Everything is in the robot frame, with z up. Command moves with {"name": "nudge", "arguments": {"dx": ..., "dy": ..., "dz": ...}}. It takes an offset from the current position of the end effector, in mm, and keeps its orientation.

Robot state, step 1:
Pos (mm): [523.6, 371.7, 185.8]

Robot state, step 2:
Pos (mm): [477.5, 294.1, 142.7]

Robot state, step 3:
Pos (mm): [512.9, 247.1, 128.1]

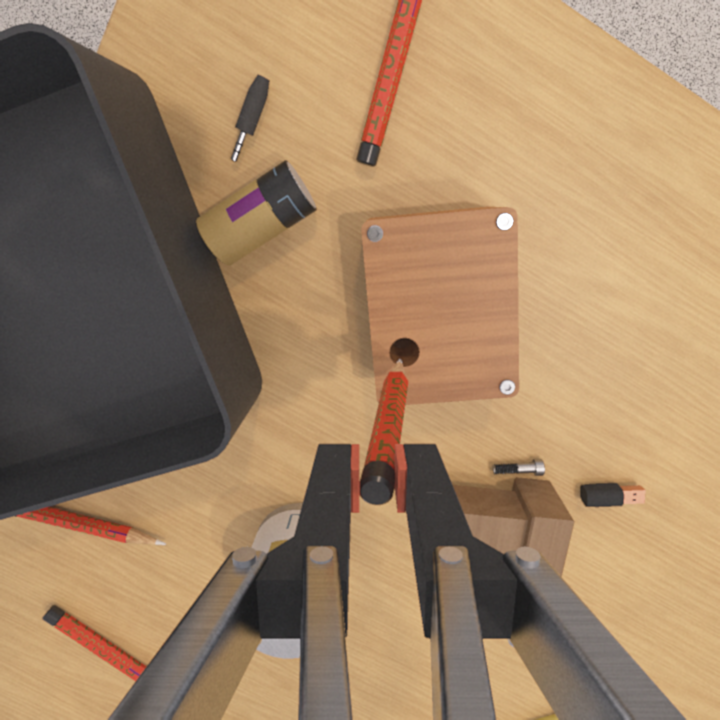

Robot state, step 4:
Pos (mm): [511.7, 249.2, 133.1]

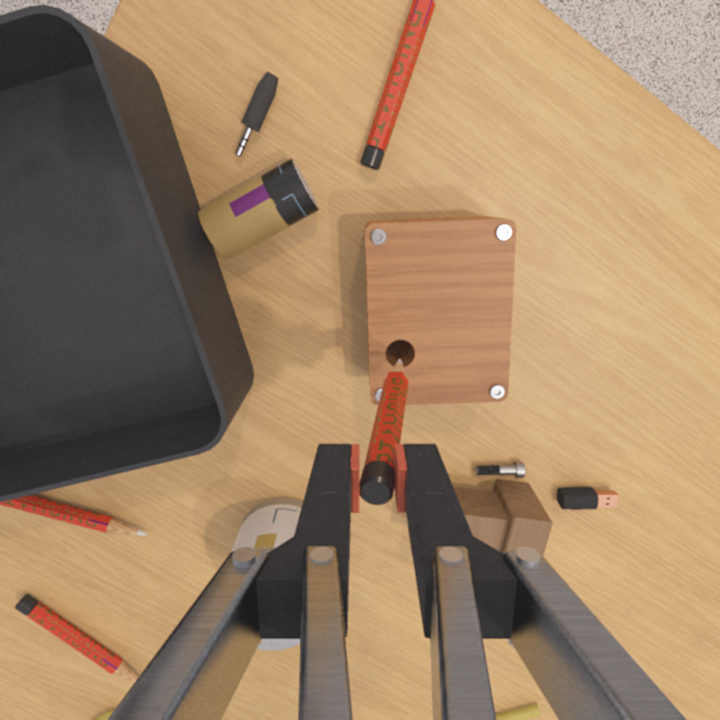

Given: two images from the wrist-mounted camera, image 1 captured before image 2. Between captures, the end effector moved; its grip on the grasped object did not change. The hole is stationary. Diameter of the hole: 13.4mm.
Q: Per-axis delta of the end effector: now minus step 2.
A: [34.2, -44.9, -9.6]

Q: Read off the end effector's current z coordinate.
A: 133.1

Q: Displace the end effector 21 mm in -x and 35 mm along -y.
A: {"name": "nudge", "arguments": {"dx": -21.0, "dy": -35.0, "dz": 0.0}}
